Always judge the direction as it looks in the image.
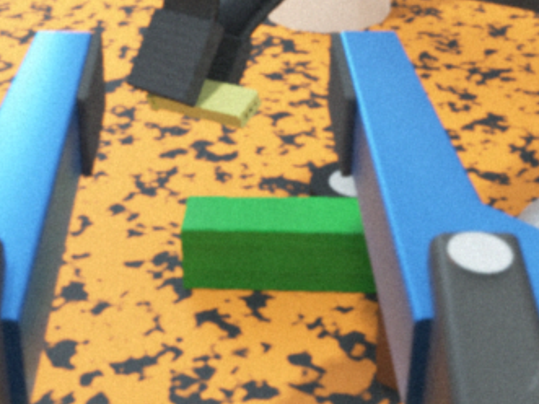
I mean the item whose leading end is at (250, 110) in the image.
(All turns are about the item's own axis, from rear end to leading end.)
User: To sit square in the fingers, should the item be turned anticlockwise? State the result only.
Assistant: yes
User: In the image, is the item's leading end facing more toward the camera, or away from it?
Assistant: toward
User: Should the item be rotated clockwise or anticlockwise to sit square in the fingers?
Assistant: anticlockwise
